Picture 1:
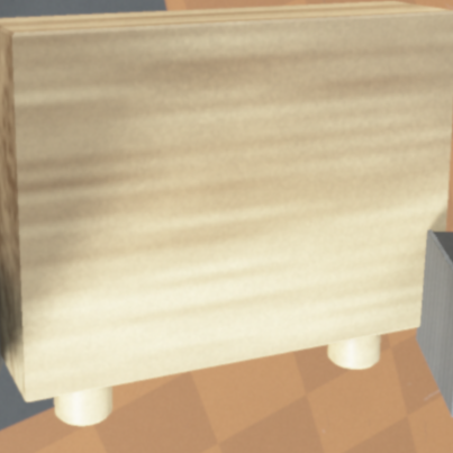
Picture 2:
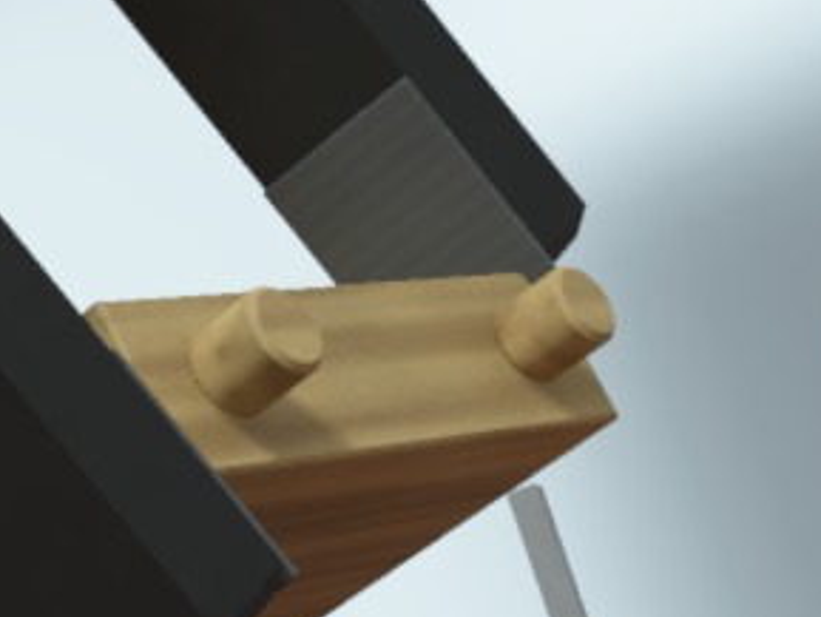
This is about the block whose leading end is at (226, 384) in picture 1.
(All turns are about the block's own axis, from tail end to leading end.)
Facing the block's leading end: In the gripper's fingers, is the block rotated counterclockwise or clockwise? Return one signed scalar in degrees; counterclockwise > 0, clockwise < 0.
-23
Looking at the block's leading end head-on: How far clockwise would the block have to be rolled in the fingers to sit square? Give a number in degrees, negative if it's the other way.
-23
